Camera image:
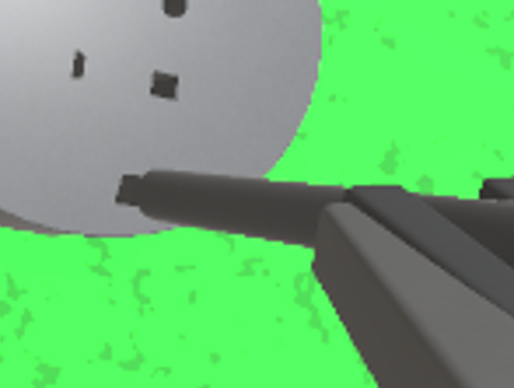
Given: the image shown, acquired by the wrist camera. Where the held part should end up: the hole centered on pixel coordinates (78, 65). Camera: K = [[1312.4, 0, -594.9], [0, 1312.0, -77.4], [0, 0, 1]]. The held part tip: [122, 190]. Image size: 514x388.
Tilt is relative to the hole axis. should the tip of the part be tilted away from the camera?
yes

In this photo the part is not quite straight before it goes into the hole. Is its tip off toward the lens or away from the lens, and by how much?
Toward the lens, 2°

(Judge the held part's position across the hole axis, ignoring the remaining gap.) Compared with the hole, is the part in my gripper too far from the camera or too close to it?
It's too close to the camera.

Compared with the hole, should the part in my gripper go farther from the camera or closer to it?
It should go farther from the camera.

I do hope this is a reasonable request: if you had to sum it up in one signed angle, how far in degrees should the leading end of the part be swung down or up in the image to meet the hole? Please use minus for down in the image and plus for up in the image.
-5°

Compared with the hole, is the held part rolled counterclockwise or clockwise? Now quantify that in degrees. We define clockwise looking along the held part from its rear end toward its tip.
Can't tell exactly from this view: probably between 14° clockwise and 15° counterclockwise. A closer look or another angle would help.

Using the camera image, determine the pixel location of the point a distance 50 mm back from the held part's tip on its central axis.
[376, 224]

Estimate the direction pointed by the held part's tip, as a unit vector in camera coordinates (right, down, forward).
[-0.03, 0.12, 0.99]

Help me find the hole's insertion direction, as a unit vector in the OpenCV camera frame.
[0.01, 0.21, 0.98]

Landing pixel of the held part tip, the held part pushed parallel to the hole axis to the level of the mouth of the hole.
[87, 190]
